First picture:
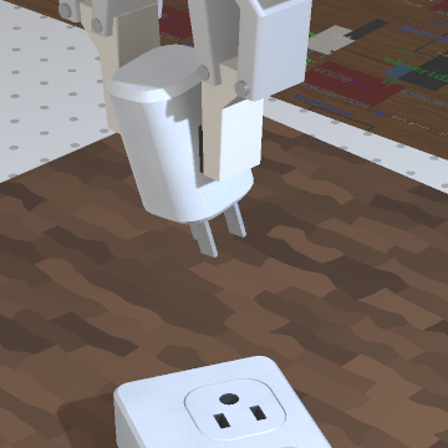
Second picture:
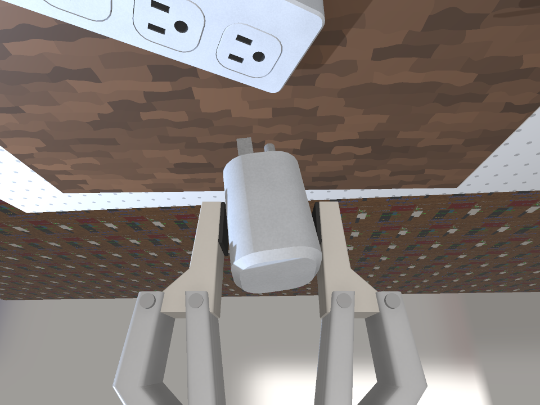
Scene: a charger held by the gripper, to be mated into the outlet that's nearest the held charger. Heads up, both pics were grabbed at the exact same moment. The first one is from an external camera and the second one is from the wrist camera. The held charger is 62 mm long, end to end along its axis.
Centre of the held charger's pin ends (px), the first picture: (213, 241)
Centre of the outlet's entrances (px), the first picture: (234, 408)
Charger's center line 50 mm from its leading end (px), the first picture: (171, 102)
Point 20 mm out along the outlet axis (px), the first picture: (234, 359)
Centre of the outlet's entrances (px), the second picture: (248, 52)
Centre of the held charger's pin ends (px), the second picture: (256, 147)
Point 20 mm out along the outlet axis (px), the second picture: (247, 80)
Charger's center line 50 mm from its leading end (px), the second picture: (273, 246)
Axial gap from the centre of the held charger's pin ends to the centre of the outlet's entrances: 64 mm
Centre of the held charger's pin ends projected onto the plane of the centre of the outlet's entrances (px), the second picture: (258, 48)
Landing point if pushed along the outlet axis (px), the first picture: (217, 405)
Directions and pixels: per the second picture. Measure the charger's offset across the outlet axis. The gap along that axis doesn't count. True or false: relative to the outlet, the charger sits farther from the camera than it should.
False
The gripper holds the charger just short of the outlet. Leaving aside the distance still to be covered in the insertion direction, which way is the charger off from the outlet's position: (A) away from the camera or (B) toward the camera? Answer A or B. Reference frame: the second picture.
B
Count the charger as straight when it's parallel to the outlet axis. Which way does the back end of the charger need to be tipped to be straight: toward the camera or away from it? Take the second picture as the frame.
The back end needs to be tipped away from the camera.
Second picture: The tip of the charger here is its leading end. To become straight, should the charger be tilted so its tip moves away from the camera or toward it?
It should be tilted so its tip moves toward the camera.
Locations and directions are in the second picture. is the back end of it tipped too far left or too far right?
right
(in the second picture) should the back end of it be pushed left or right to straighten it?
left
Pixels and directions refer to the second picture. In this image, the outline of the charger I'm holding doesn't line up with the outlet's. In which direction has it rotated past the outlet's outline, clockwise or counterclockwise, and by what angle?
Counterclockwise, 24.9°.
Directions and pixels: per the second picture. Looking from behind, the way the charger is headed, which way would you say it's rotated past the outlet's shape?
Counterclockwise.
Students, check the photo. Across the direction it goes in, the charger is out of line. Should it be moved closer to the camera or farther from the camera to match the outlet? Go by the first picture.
Closer
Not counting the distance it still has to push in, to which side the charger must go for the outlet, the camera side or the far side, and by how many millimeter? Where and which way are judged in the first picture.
To the camera side, 2 mm.
